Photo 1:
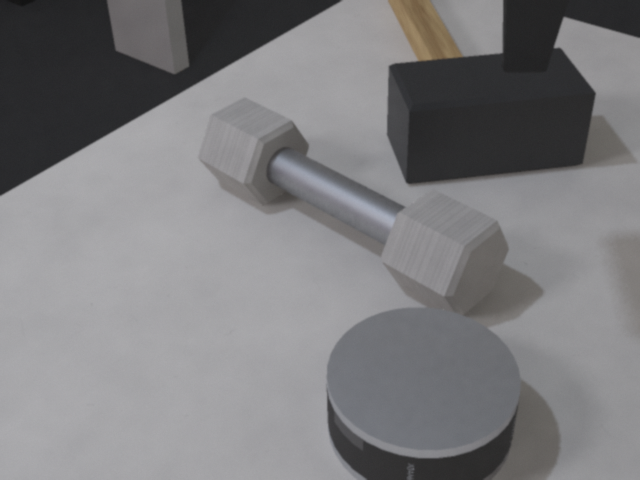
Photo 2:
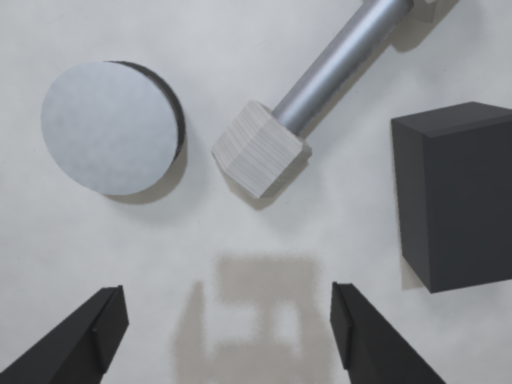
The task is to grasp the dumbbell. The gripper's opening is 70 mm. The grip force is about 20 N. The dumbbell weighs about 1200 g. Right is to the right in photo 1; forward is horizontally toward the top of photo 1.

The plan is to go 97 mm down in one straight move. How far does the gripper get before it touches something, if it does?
All the way
